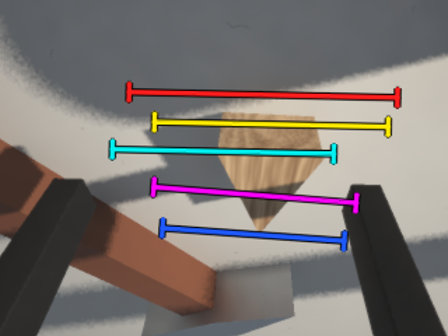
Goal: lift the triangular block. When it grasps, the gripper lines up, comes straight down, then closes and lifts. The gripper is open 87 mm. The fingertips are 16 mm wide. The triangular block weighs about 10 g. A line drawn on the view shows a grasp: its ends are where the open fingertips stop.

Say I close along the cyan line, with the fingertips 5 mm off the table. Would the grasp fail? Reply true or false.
false
